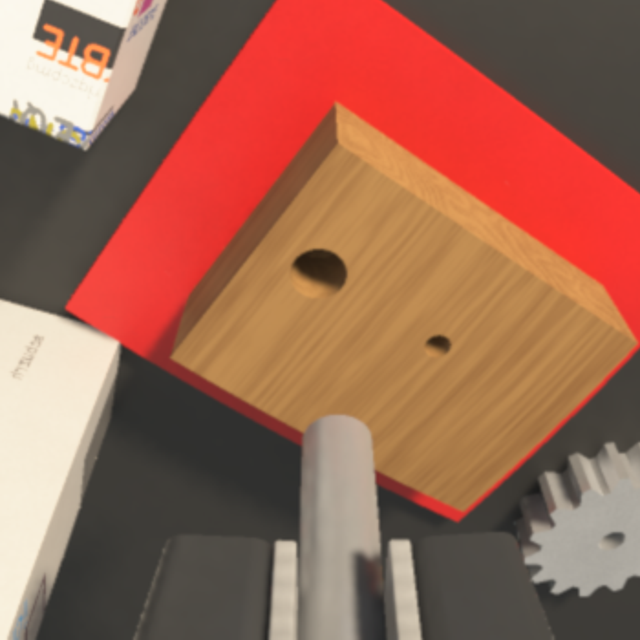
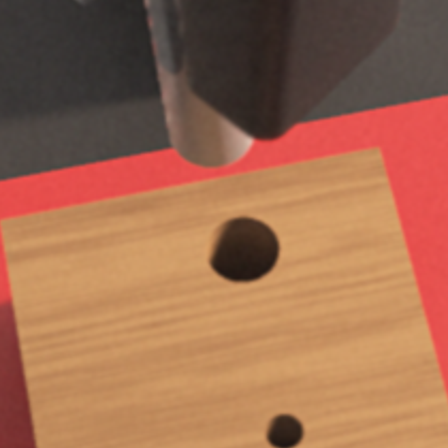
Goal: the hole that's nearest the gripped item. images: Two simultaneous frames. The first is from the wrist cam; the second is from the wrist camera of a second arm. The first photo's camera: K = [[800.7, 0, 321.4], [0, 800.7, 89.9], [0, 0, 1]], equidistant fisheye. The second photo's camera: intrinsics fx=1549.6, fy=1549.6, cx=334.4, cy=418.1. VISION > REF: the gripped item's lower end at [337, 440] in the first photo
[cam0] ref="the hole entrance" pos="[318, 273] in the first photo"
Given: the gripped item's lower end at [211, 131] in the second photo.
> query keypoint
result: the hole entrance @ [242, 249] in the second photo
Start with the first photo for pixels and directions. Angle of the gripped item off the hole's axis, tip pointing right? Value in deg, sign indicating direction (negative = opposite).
0

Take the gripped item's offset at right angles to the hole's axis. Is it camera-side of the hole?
No.

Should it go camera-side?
Yes.
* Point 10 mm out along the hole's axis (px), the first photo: [318, 309]
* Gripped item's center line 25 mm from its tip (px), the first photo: [341, 610]
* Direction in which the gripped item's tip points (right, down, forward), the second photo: [0.00, 0.37, 0.93]
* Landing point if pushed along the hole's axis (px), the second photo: [231, 286]
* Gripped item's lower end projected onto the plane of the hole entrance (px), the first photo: [333, 298]

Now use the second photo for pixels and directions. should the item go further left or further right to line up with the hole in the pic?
further right

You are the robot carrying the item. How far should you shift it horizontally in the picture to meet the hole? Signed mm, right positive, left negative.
+1.8 mm
